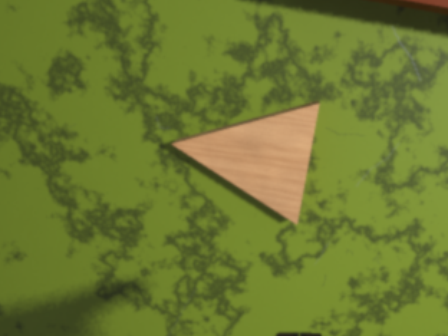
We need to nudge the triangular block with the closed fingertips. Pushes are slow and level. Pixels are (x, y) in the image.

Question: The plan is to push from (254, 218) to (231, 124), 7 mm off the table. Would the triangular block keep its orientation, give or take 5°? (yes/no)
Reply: no
